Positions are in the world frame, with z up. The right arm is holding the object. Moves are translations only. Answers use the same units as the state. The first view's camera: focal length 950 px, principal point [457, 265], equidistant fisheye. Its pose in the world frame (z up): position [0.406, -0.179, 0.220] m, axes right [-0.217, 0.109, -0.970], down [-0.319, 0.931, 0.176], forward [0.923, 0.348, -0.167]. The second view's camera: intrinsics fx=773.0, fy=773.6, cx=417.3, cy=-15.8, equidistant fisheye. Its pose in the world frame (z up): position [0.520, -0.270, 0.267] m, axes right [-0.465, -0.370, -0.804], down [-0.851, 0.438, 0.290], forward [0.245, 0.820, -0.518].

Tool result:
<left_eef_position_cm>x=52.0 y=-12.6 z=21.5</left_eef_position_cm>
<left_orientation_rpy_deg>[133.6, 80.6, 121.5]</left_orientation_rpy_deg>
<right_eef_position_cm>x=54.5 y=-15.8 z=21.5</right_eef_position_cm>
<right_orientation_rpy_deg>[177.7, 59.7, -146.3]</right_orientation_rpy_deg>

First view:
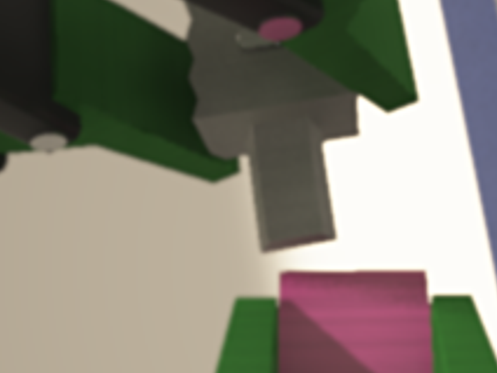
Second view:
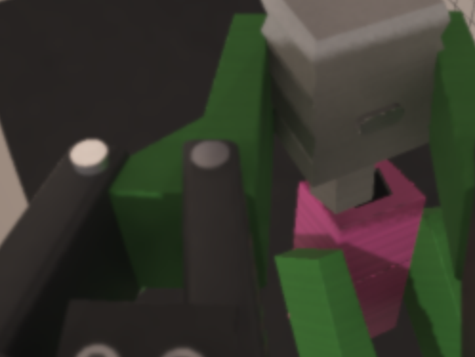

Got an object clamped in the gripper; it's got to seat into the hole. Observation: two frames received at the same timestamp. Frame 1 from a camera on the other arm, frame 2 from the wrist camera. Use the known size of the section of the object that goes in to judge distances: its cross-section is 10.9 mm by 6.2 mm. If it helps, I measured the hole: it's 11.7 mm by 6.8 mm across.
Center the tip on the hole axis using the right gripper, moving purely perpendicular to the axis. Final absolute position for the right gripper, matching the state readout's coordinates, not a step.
x=54.8 y=-15.5 z=20.8
